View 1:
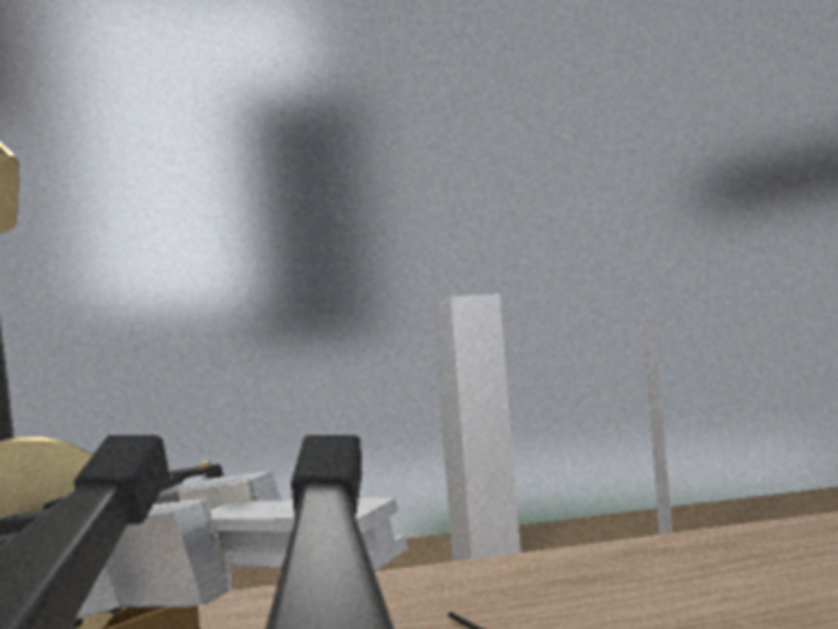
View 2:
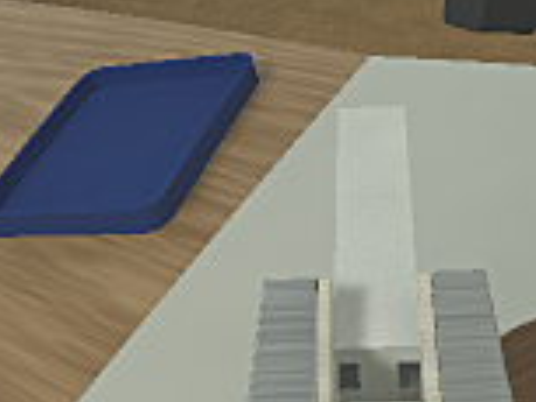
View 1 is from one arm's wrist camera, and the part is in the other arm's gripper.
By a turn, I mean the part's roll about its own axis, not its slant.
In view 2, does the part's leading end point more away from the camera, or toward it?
Away
